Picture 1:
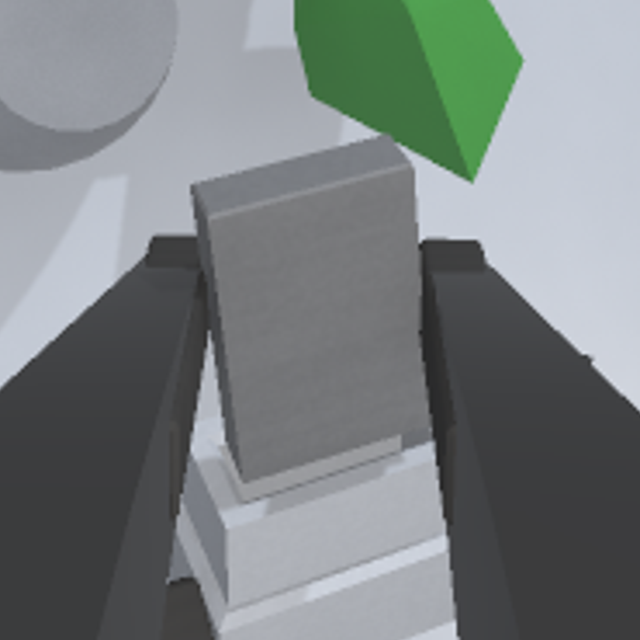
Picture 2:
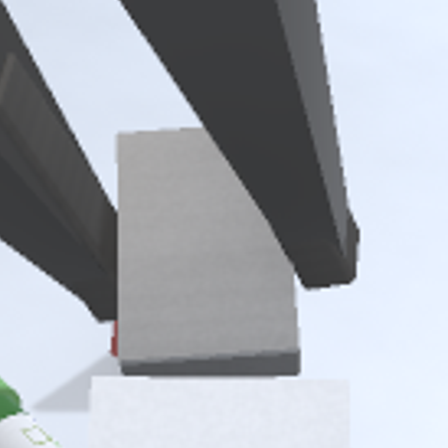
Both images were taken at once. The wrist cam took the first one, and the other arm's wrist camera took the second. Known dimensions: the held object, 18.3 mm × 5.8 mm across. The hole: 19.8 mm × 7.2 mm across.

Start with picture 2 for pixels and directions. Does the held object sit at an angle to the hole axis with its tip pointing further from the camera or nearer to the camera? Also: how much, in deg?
nearer, 7 degrees
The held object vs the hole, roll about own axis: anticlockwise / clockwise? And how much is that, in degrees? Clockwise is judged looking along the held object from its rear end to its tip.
clockwise, 4 degrees
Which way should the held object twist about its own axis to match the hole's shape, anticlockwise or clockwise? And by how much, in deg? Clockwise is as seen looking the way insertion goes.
anticlockwise, 4 degrees
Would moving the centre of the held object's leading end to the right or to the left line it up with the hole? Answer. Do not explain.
right
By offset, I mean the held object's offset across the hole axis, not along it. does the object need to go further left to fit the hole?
no
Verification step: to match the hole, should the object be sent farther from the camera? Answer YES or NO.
YES
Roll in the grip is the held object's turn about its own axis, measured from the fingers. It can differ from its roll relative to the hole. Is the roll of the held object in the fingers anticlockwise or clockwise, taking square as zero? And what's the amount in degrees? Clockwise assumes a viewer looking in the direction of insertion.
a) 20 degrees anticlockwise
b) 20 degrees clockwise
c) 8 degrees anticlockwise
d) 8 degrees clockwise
a
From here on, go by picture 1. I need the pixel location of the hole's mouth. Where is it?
[328, 435]
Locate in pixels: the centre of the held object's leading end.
[328, 436]
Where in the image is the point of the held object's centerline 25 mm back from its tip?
[305, 212]
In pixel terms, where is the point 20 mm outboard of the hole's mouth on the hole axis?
[332, 275]
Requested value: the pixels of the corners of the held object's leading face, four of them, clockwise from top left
[226, 445], [407, 389], [430, 428], [243, 487]
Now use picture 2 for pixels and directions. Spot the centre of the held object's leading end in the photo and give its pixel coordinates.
[211, 370]
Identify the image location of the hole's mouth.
[219, 398]
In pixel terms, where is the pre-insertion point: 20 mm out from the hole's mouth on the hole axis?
[222, 224]
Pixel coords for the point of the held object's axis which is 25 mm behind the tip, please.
[202, 169]
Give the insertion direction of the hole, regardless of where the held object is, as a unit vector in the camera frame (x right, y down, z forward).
[-0.01, 0.92, -0.38]
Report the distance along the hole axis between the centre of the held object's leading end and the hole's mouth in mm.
2.4 mm
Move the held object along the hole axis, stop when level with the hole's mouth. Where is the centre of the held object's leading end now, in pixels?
[210, 392]
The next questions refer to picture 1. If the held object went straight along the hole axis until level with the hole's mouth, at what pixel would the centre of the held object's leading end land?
[328, 454]
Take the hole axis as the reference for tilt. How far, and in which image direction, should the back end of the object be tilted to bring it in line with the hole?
6° to the right
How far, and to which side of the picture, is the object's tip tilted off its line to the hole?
6° to the right
